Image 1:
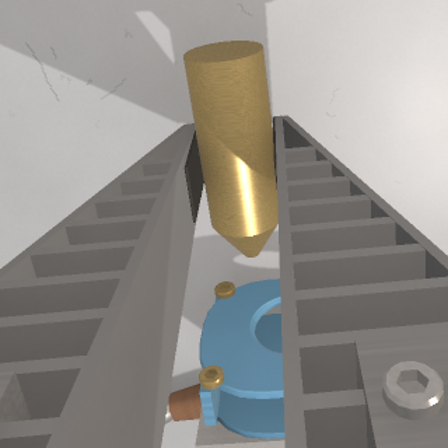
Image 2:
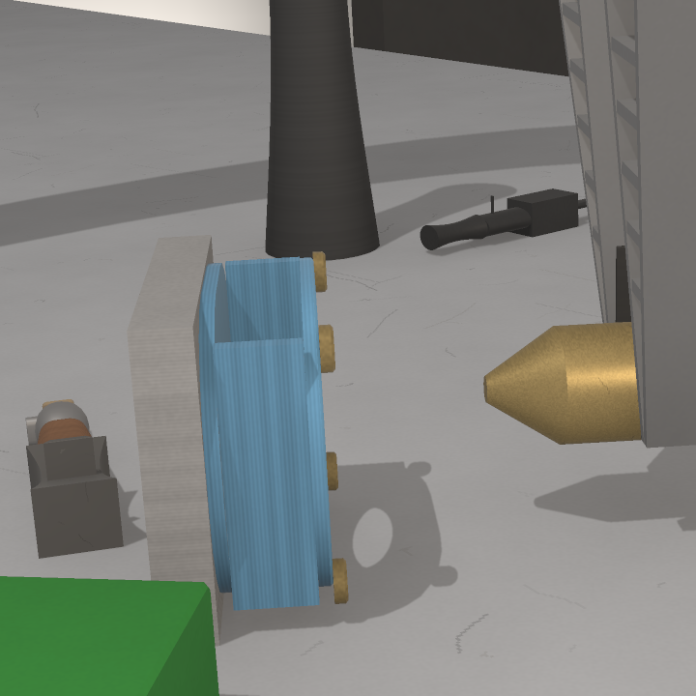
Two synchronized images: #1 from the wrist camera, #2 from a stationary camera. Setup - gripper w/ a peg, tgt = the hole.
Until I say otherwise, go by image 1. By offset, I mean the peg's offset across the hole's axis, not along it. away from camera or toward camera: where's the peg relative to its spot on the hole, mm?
toward camera, 1 mm
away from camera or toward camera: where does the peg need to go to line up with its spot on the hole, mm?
away from camera, 1 mm
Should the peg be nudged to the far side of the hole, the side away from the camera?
Yes
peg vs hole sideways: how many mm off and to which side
9 mm, left
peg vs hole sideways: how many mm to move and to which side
9 mm, right
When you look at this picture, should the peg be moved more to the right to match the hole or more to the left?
right
